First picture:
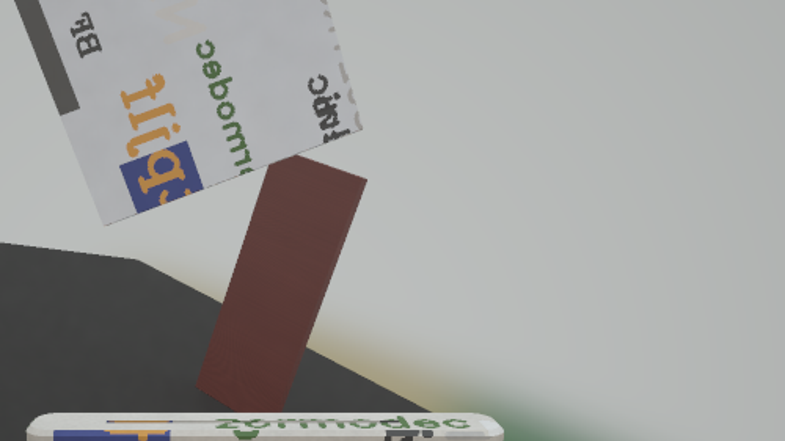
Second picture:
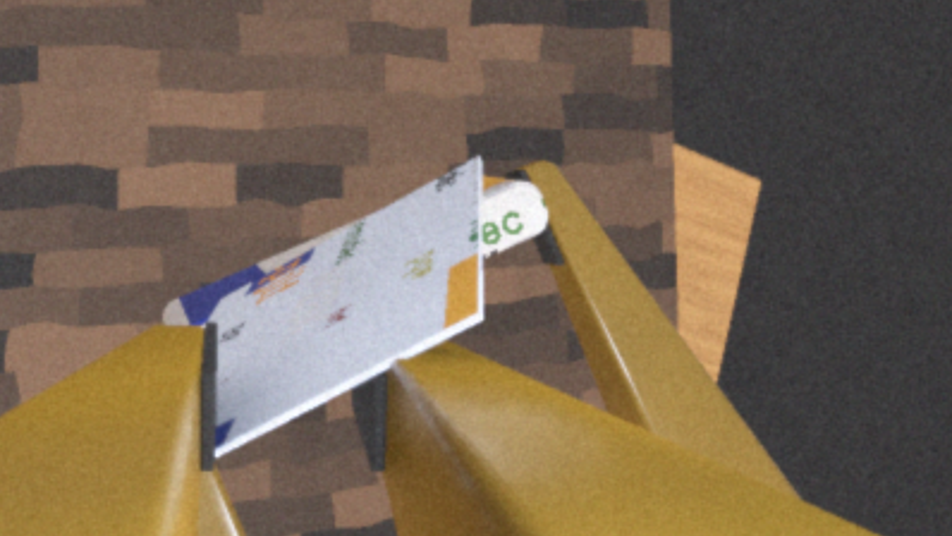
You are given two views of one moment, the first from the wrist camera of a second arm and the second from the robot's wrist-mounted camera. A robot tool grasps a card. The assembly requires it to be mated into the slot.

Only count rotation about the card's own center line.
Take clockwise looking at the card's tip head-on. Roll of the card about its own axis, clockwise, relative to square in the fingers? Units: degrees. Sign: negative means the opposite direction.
33
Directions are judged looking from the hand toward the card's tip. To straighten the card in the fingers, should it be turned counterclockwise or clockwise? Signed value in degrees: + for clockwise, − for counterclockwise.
33
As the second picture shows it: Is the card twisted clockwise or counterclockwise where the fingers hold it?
Counterclockwise
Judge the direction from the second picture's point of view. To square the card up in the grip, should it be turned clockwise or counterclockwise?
Clockwise
